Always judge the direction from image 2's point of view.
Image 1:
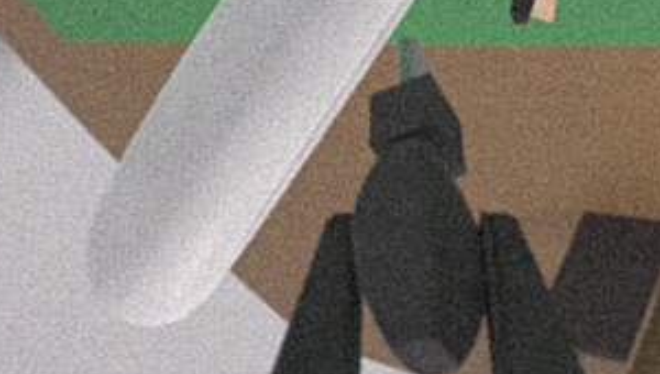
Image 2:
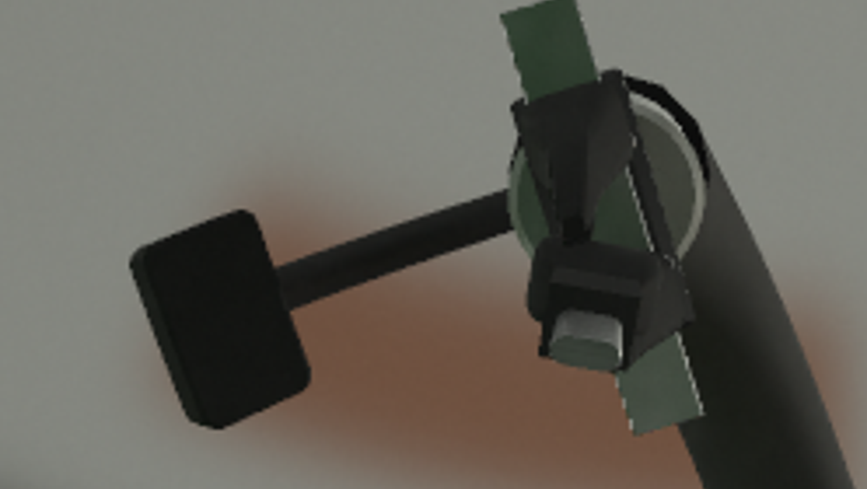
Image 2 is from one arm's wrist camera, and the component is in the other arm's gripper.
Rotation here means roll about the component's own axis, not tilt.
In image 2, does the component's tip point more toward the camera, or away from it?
Toward

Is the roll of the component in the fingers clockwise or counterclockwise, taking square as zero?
Clockwise

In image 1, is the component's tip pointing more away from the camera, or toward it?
Away

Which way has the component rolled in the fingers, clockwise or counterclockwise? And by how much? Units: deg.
28 degrees clockwise
